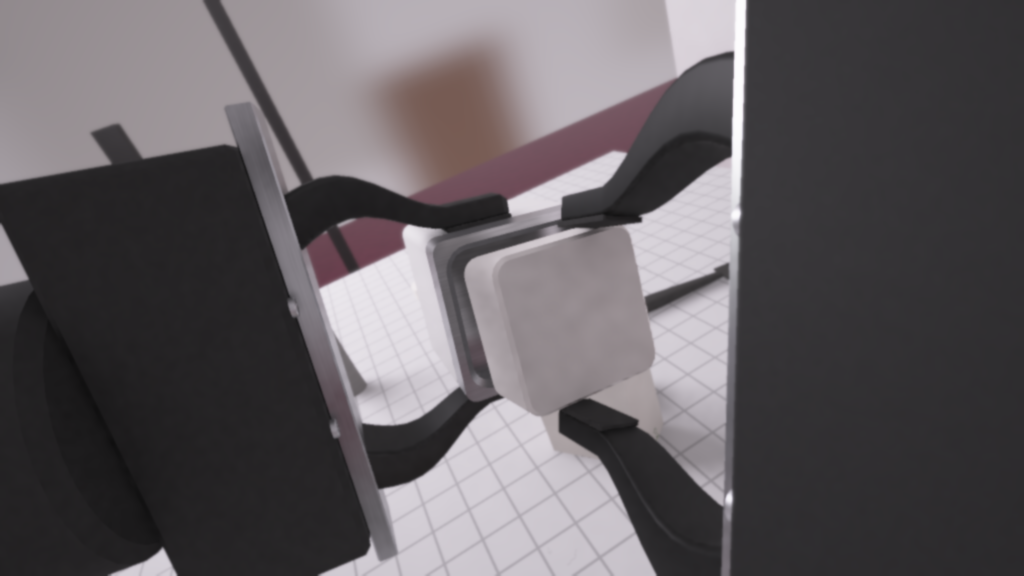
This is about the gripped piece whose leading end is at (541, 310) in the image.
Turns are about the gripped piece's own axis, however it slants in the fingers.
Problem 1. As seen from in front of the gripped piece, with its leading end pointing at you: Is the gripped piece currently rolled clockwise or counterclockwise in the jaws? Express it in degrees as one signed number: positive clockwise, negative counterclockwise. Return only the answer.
16
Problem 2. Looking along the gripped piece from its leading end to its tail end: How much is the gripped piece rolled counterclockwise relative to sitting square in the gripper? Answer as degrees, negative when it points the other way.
-16
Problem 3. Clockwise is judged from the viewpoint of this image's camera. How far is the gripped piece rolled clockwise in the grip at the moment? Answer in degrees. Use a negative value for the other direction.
-16
